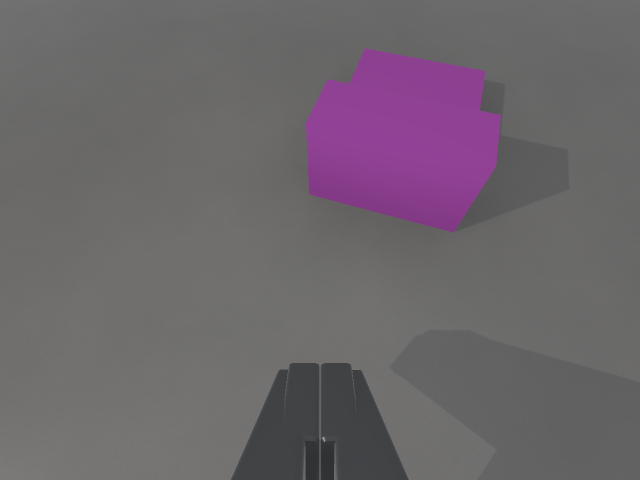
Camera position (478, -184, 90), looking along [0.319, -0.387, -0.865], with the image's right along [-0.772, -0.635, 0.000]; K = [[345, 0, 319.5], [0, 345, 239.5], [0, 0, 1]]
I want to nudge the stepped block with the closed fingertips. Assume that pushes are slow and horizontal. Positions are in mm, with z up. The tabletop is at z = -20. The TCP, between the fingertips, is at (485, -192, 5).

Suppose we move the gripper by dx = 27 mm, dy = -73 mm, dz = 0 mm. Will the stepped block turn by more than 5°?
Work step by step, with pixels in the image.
The push goes from (320, 384) to (397, 147).
In the image, it goes mostly up.
The center of mass is at (401, 134). Projected to the push's height, it's at (408, 106).
The push's line passes through the center of mass.
Pushing up, through the center of mass, slides it with almost no turn.
Answer: No

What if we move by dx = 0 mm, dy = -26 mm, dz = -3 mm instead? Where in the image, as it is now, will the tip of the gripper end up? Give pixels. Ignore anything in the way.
(382, 304)

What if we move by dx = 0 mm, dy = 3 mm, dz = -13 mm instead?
(313, 399)

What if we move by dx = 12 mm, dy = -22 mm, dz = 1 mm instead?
(337, 281)

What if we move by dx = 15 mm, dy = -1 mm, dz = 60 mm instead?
(205, 177)

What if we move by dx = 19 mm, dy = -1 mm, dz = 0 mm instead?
(262, 327)

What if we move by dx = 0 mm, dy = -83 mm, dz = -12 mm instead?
(470, 192)
